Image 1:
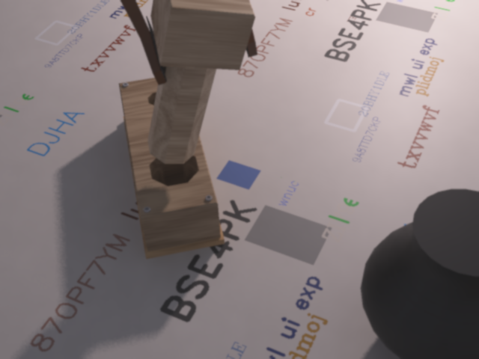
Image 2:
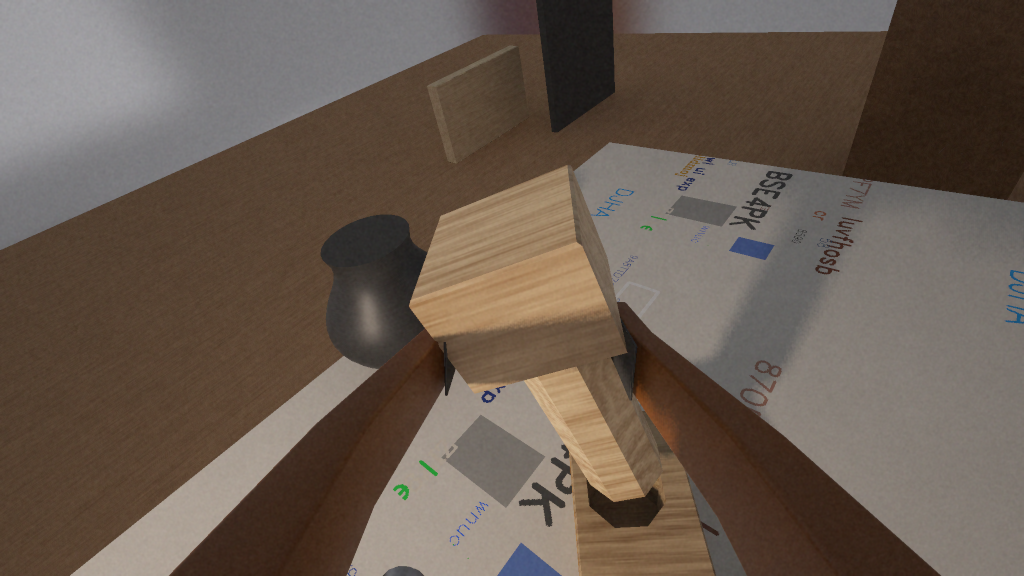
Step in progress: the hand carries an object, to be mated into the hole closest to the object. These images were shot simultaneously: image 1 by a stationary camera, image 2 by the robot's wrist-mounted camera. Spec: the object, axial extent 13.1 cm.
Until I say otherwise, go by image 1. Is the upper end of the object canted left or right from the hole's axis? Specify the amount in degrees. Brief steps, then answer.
Bottom at (171, 147)
50 mm back along its center line: (182, 94)
If it were straight, that would be at (162, 92)
The difference has a component of 19.5 px right
At about 1.52 px/mm, that's 19.5 / 1.52 = 12.8 mm
Its upper end leans asin(12.8 / 50) = 15° that way, so its bottom points left
So: right, 15 deg
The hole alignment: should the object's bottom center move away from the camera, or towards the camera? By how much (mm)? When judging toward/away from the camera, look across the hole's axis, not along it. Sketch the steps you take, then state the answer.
Image 1: bottom at (171, 147), hole at (174, 167)
Image 2: bottom at (623, 464), hole at (624, 488)
Let g be the gap along the axis, d the offset away from image 1's camera, and s the offset to the right in image 1
s ≈ 0.0 mm
In image 1 it looks 14.7 mm out along the axis: 0.7 g + 0.71 d = 14.7
In image 2 it looks 9.8 mm out along the axis: 0.44 g - 0.9 d - 0.07 s = 9.8
Solving: g = 21.4 mm, d = -0.4 mm
So: away, 0.4 mm
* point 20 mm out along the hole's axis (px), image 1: (171, 148)
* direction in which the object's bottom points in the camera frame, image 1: [-0.24, 0.65, 0.72]
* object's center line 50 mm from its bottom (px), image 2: (587, 396)
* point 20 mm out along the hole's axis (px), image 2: (624, 467)
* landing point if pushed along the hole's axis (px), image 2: (624, 487)
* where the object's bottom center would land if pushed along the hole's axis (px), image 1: (174, 168)
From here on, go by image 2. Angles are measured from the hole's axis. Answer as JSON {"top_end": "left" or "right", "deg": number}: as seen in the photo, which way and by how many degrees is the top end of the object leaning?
{"top_end": "left", "deg": 15}
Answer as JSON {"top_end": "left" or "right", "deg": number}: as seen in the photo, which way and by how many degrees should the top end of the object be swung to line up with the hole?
{"top_end": "right", "deg": 15}
